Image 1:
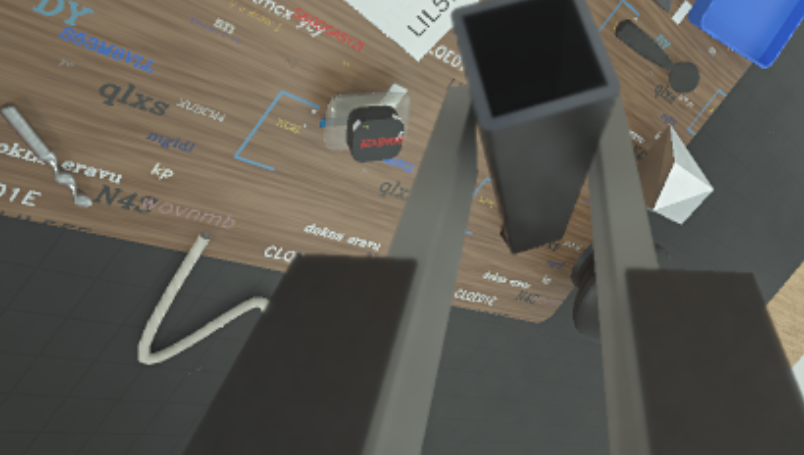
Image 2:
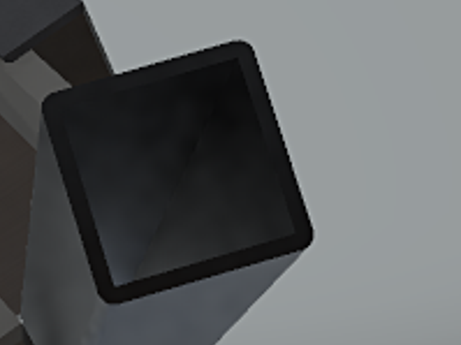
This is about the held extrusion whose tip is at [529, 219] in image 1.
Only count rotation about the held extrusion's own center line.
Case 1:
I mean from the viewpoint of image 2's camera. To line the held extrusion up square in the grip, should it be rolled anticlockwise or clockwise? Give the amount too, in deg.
Anticlockwise, 19°
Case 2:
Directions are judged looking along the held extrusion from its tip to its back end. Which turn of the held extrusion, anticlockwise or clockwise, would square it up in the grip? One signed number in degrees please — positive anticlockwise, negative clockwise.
19
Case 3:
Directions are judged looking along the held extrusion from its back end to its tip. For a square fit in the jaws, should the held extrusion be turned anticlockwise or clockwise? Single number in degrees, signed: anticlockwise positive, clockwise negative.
-19
